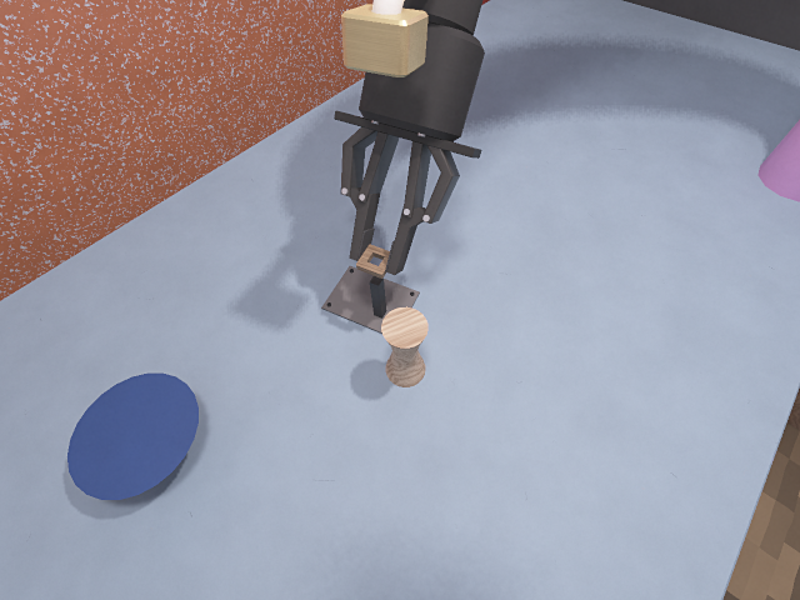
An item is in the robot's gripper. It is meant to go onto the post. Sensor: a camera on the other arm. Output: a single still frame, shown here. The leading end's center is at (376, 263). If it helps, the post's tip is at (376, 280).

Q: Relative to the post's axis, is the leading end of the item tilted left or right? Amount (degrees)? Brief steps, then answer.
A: Leading end at (376, 263)
10 mm back along its center line: (375, 255)
If it were straight, that would be at (375, 255)
The difference has a component of 0.1 px left
At about 1.3 px/mm, that's 0.1 / 1.3 = 0.1 mm
Its upper end leans asin(0.1 / 10) = 1° that way, so its leading end points right
=> 1 deg right
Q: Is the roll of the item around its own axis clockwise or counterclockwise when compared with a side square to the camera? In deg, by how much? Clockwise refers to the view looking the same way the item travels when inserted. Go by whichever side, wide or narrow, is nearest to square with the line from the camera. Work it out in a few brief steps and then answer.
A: Across its leading end, its midline runs from (363, 258) to (389, 268)
Square to the camera, that would run from (361, 265) to (390, 261)
So it's rolled about 33° clockwise
=> 33 deg clockwise
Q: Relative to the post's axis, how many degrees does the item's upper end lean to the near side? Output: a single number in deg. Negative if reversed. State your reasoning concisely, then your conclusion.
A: If it were straight, the item would be seen about 38° from end-on
It's seen about 38° from end-on
Its upper end leans 38 - 38 = 0°
=> 0
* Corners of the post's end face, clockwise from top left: (374, 274), (383, 278), (378, 286), (369, 282)
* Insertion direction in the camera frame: [0.02, 0.54, 0.84]
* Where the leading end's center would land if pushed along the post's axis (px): (377, 277)
